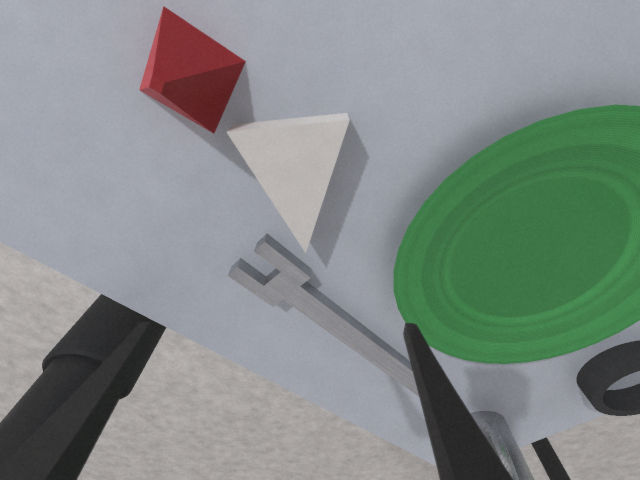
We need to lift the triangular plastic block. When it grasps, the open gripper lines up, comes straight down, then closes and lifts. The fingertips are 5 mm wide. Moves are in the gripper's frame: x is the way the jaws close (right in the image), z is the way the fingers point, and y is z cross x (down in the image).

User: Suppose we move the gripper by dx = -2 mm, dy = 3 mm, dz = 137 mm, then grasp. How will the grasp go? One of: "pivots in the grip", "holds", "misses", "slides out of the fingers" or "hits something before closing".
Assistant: holds
